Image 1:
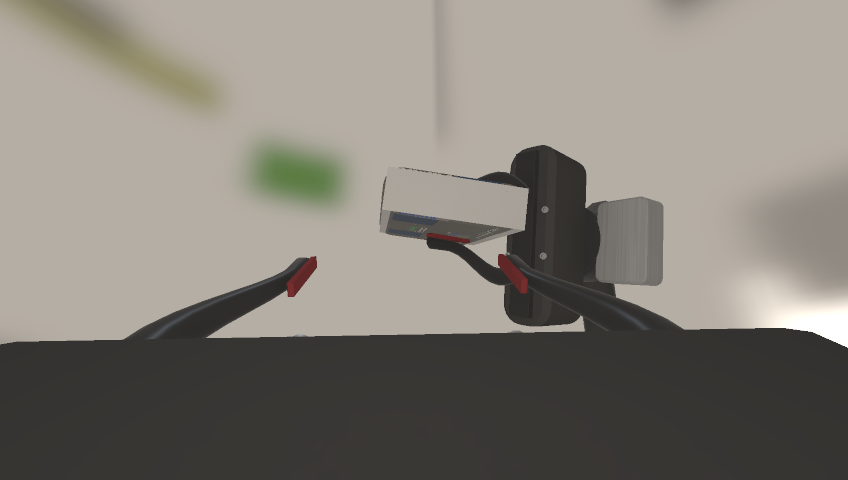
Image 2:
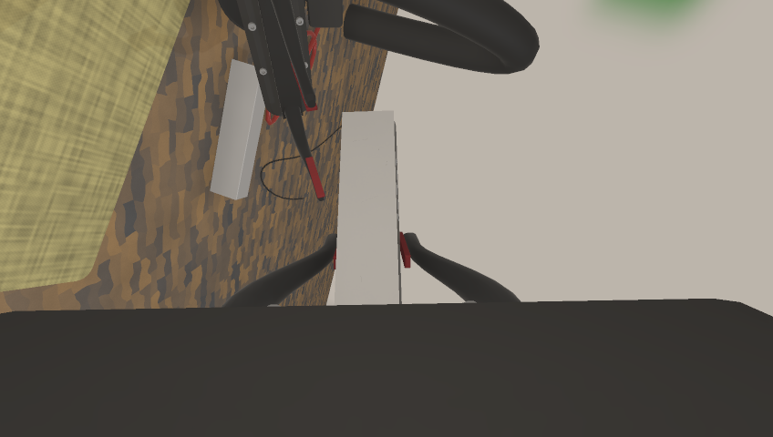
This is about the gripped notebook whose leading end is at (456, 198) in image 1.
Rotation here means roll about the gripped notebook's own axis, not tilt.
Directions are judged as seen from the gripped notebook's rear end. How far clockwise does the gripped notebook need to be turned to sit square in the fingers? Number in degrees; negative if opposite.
3

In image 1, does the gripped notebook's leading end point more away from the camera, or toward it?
toward

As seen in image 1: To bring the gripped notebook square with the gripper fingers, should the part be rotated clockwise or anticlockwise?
anticlockwise
